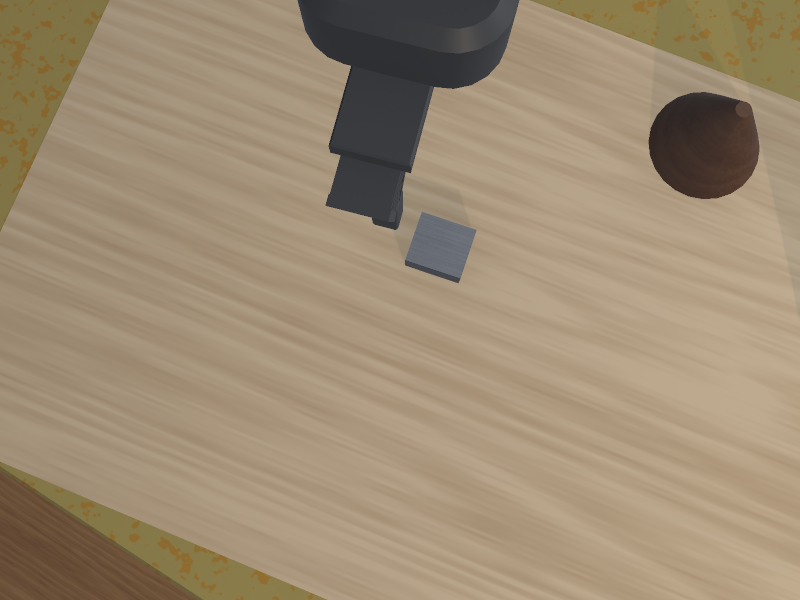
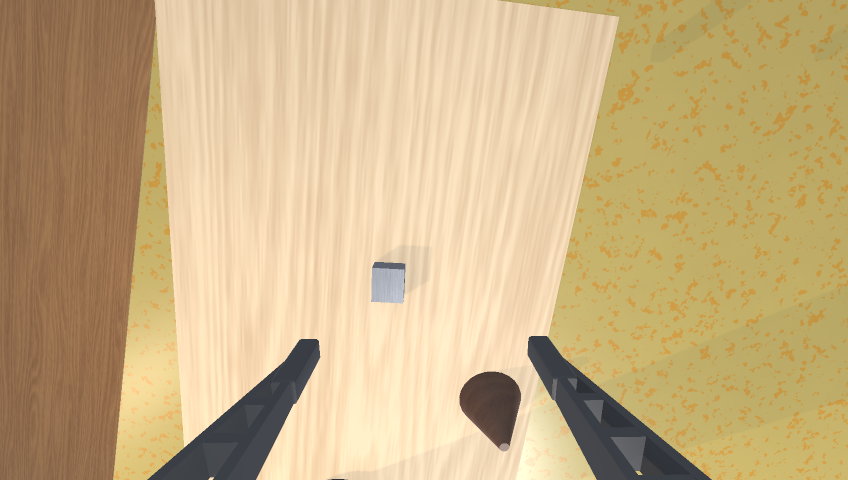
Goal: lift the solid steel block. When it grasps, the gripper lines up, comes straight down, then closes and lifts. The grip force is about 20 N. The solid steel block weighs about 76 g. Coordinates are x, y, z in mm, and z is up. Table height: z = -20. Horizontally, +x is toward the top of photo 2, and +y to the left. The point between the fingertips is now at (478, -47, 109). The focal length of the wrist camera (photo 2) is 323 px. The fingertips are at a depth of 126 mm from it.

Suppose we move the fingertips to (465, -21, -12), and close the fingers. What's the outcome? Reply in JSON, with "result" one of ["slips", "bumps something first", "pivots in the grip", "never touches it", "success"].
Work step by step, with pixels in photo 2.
Open fingertips: (335, 275) and (441, 274)
Their height above the table: 8 mm
Way in: clear.
The fingers overlap it by 7 mm from their tips.
Width at the pads: 23 mm
Once gripped, the pads press on it head-on.
Weight: about 76 g
Center of mass: (388, 282), 6 mm horizontally from the middle of where it's gripped
The pads can hold that.
Answer: {"result": "success"}

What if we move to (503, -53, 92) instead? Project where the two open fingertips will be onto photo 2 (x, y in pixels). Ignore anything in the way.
(342, 274) and (533, 271)

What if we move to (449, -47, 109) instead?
(325, 412) and (522, 410)

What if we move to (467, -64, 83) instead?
(373, 340) and (544, 337)
